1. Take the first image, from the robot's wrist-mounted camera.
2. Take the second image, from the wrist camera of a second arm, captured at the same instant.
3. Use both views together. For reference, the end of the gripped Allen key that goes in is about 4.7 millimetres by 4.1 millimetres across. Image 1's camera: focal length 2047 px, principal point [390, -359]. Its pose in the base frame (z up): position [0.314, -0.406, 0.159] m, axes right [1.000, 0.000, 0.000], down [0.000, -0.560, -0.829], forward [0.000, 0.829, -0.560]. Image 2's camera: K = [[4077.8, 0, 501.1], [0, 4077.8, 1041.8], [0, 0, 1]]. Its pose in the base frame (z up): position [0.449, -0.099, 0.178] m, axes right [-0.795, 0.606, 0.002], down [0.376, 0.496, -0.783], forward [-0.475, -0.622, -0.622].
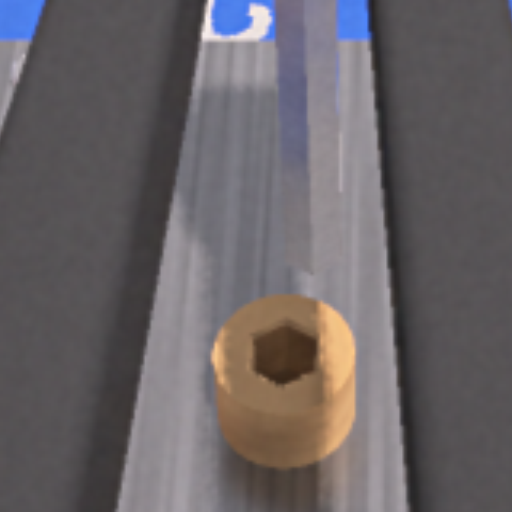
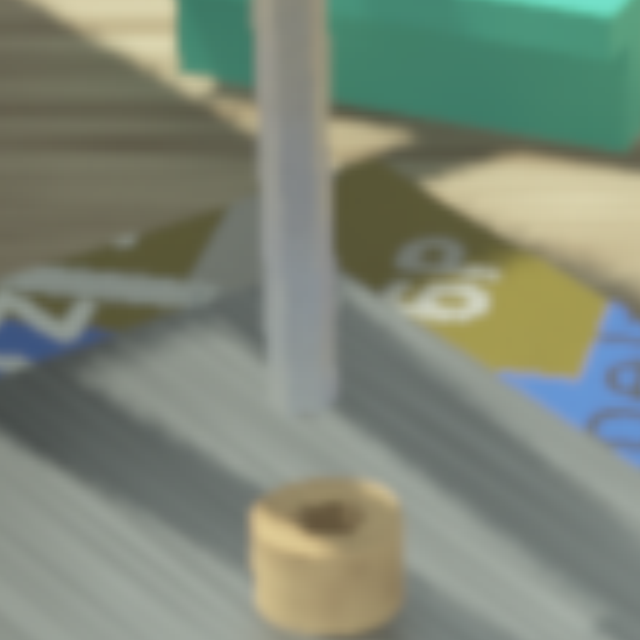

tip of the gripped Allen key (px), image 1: [313, 252]
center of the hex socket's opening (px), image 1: [284, 352]
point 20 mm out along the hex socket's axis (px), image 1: [275, 173]
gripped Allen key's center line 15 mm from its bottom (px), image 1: [309, 109]
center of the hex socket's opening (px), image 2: [327, 515]
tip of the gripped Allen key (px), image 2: [302, 402]
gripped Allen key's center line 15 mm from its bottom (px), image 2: [296, 206]
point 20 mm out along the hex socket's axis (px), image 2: [320, 263]
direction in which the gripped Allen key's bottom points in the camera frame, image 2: [0.00, 0.78, 0.62]
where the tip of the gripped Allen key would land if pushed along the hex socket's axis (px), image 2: [307, 531]
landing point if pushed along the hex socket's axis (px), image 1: [316, 341]
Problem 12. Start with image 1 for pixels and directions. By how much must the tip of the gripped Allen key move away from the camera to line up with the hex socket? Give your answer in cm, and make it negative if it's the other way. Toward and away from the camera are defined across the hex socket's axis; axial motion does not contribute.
-0.1
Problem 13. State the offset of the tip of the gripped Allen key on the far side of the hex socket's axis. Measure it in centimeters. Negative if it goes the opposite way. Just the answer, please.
0.1
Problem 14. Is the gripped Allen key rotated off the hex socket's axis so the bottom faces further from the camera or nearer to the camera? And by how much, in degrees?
0.0°
